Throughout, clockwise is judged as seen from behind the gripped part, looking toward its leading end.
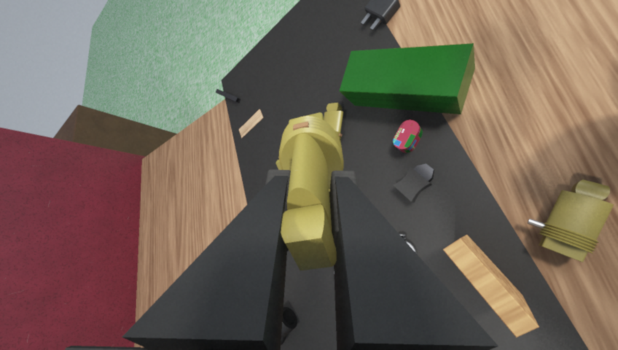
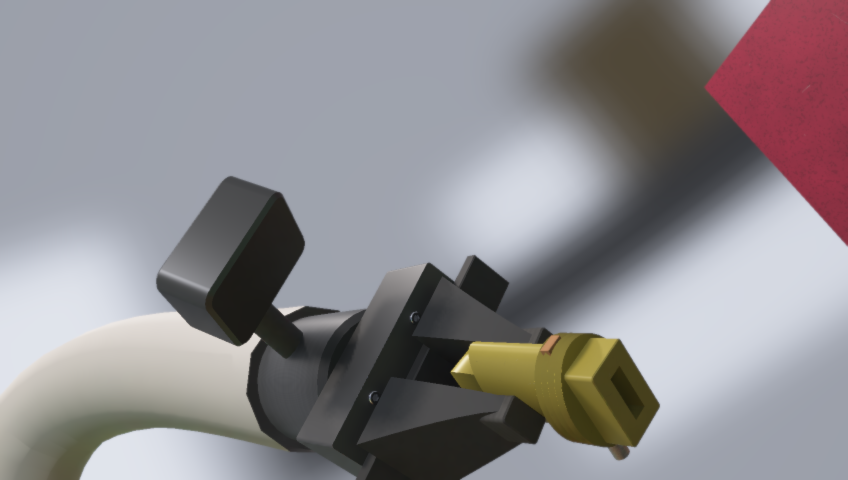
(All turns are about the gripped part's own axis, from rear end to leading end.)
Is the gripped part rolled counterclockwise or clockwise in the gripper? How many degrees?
Counterclockwise, 15°
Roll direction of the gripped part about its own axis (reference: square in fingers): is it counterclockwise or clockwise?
Counterclockwise
